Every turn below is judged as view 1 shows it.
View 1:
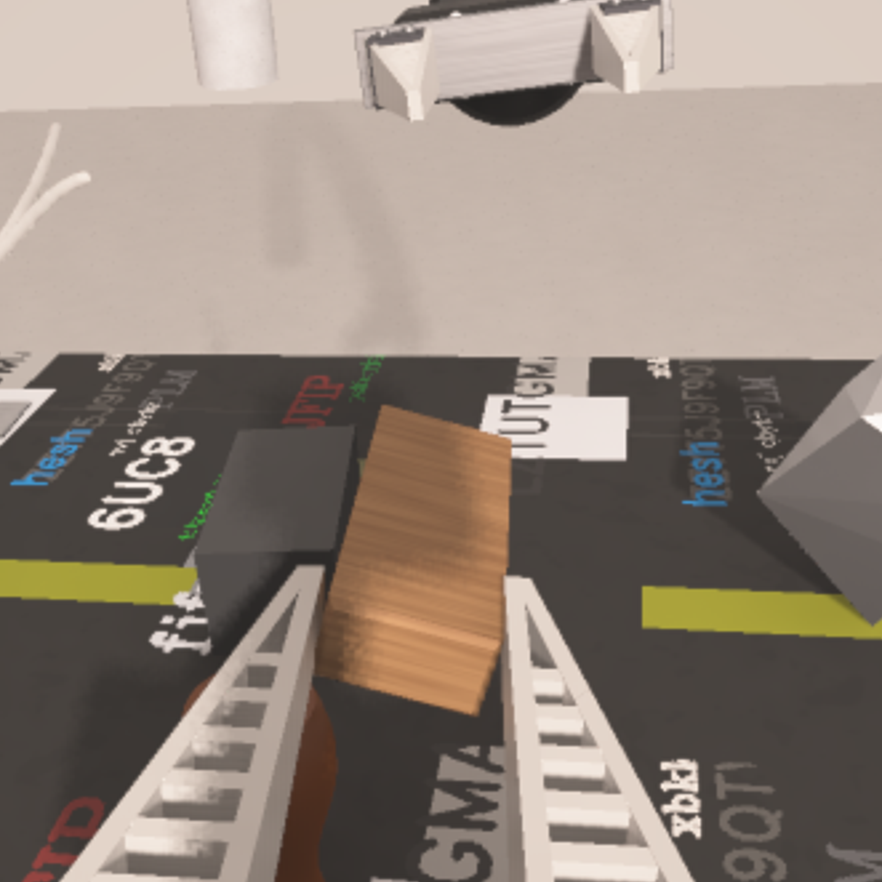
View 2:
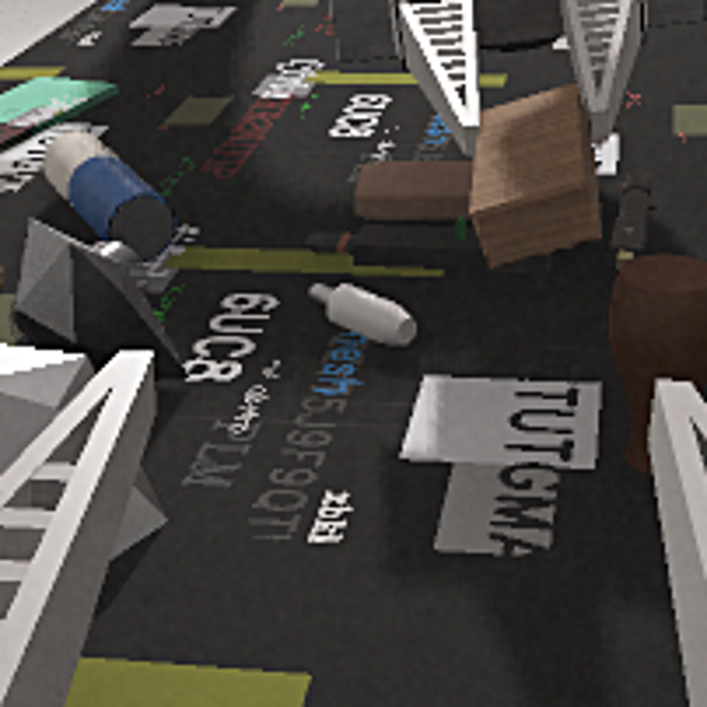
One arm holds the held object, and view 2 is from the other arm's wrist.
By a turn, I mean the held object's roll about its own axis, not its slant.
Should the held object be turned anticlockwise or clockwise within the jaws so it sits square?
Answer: anticlockwise

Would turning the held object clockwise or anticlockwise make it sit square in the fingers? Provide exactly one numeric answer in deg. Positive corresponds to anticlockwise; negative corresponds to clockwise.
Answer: 12
